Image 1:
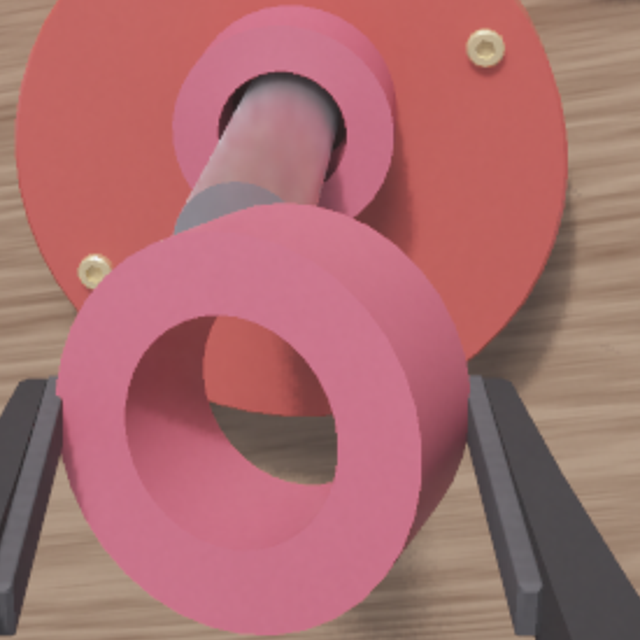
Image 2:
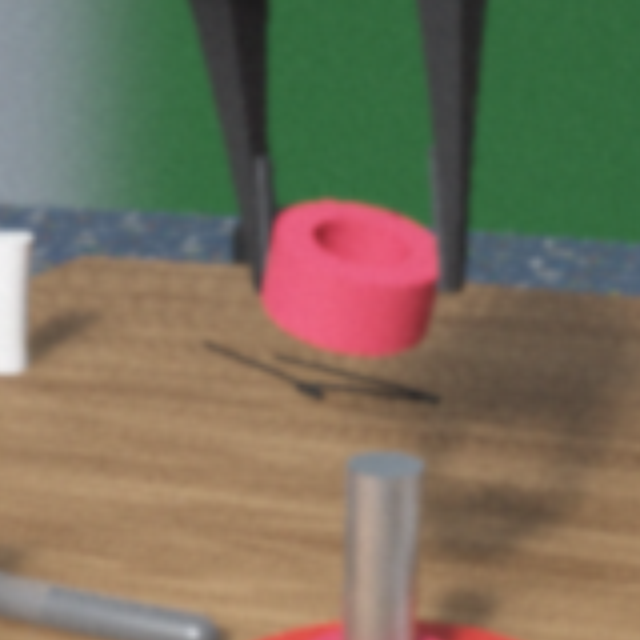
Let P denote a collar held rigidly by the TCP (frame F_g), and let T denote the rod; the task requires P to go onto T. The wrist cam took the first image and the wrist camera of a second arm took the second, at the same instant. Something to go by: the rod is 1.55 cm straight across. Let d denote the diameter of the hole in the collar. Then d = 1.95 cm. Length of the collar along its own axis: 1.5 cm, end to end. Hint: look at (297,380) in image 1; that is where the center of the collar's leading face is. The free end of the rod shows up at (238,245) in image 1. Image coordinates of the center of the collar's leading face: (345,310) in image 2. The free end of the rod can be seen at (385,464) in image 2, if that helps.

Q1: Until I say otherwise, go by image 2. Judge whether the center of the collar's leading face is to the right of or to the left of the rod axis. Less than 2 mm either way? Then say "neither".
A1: Left

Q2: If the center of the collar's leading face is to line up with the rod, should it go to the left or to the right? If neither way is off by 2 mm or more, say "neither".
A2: Right

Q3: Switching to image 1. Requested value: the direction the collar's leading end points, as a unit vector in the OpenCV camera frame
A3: [0.40, -0.02, 0.92]

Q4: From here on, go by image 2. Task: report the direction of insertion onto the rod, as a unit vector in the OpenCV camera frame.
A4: [-0.01, 0.96, 0.27]

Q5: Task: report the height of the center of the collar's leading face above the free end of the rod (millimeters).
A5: 30 mm

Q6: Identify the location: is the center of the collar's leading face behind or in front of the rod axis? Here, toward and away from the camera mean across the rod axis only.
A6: Behind

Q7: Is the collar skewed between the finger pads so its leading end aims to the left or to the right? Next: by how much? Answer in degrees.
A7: Left, 23°

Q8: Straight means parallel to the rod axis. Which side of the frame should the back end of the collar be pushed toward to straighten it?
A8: Left

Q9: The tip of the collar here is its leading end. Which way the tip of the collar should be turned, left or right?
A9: It should be turned to the right.

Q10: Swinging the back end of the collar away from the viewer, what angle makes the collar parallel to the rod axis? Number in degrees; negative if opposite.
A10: 16

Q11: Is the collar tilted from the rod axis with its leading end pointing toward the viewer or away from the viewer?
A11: Away

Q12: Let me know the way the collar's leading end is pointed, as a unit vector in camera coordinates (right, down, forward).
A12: [-0.17, 0.83, 0.53]

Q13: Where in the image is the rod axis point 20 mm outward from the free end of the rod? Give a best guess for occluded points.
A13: (388,367)

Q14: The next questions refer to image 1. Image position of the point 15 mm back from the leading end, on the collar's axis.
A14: (229,431)

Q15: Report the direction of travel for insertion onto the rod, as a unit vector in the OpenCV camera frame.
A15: [0.13, -0.20, 0.97]

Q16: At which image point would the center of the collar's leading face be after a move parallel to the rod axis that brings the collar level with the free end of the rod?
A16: (323,257)

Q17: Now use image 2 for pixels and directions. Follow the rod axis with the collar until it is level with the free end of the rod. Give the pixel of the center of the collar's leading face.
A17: (342,454)

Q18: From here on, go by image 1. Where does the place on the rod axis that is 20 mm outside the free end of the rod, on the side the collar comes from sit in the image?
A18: (209,318)

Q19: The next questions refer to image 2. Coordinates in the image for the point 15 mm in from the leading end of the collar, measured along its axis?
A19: (361,243)

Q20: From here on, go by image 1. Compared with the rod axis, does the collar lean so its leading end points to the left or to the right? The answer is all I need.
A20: Right

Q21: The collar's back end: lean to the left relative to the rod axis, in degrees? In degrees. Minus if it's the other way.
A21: 18
